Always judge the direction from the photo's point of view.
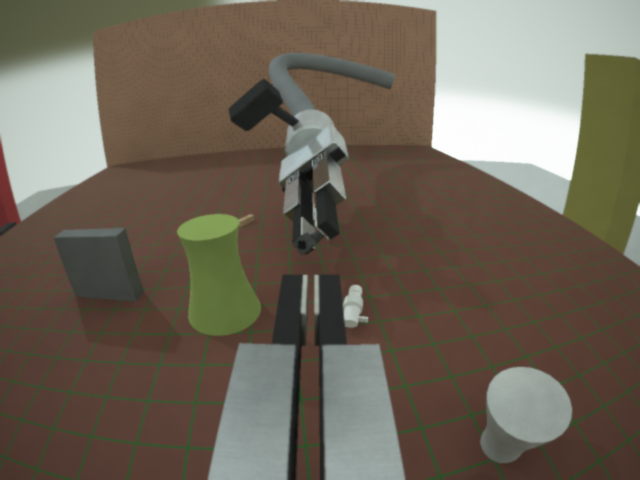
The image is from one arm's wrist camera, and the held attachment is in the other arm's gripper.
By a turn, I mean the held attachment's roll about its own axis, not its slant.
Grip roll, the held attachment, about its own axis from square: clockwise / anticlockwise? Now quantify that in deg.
anticlockwise, 12°
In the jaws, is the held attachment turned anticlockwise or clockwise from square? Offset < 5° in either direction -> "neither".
anticlockwise
